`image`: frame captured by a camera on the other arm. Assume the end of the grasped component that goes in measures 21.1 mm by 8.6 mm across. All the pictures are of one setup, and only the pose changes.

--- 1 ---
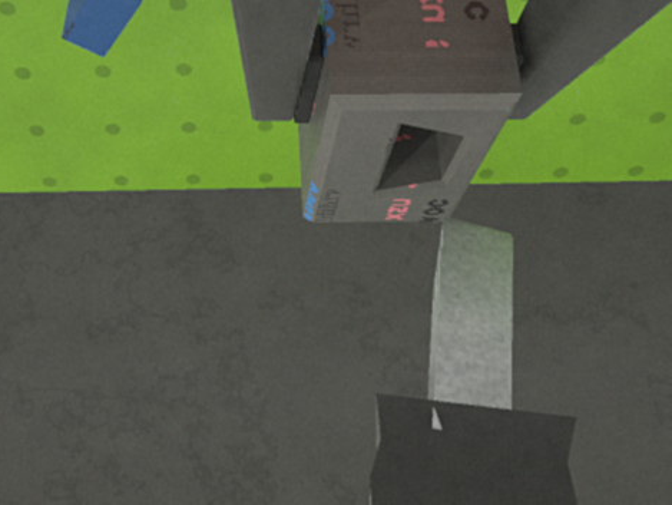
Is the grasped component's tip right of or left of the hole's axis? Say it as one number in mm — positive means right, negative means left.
5.1
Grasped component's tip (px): (472, 253)

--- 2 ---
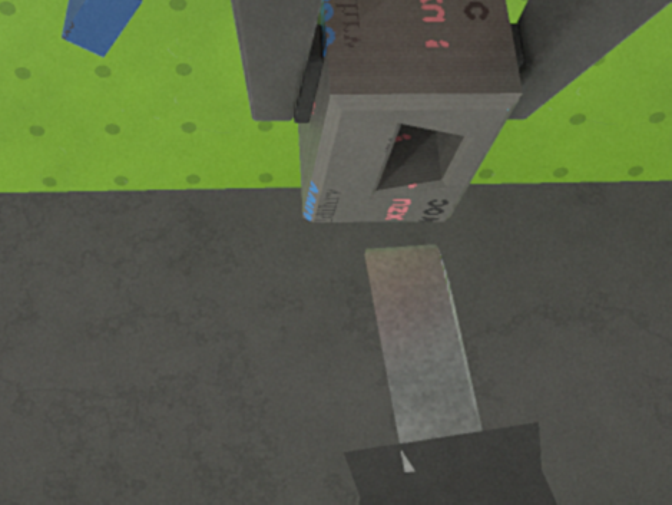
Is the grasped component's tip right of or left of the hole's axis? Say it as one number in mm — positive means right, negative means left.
-3.0
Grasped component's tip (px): (409, 267)

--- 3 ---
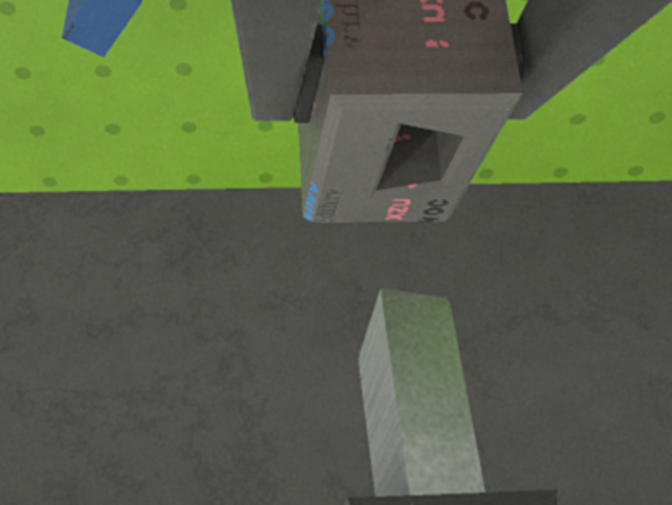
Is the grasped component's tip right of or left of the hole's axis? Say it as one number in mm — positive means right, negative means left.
-4.5
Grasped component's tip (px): (402, 321)

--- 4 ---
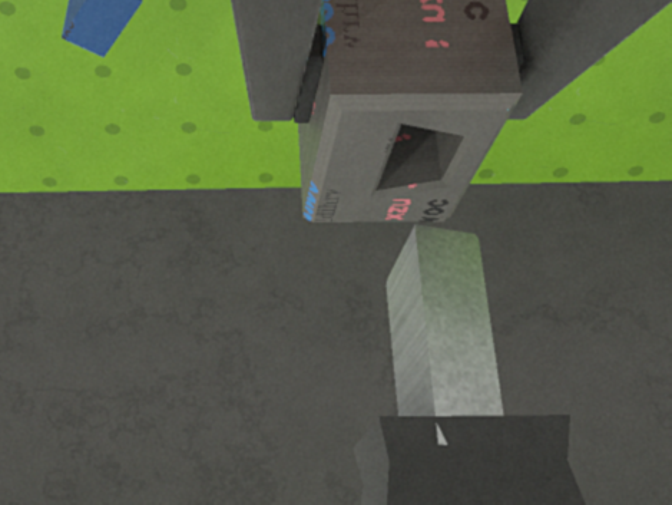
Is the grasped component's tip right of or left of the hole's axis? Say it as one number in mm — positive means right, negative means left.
0.0
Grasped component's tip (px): (431, 252)
